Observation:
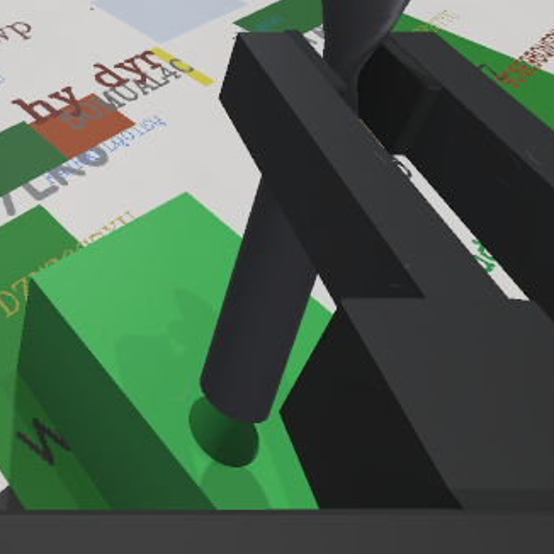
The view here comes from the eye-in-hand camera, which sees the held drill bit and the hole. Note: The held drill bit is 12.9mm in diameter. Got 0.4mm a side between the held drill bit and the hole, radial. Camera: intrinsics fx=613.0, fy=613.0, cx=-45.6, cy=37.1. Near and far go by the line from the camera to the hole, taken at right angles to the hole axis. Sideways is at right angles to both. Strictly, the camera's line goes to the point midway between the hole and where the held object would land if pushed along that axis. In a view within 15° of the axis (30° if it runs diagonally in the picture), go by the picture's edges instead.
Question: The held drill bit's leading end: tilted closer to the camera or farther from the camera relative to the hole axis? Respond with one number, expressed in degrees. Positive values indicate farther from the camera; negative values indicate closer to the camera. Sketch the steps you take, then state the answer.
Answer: If it were straight, the held drill bit would be seen about 34° from end-on
It's seen about 53° from end-on
Its tail end leans 53 - 34 = 19° farther from the camera, so its leading end points closer to the camera
=> -19
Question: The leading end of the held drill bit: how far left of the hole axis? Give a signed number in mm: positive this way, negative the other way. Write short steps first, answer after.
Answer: Leading end at (232, 400), hole at (223, 429)
Gap along the axis ≈ 10.6 mm
Pushed straight in, it lands at (218, 426)
Its miss has a component of 6.1 px left
Scale that way ≈ 5.96 px/mm
Offset = 6.1 / 5.96 = 1.0 mm
=> 1.0
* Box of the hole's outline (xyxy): [188, 395, 259, 467]
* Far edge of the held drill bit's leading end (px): (240, 387)
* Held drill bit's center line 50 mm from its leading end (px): (306, 170)
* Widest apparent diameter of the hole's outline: 83 px
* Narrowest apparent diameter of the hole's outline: 57 px
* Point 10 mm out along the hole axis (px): (237, 404)
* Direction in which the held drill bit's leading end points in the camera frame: [-0.15, 0.96, 0.25]
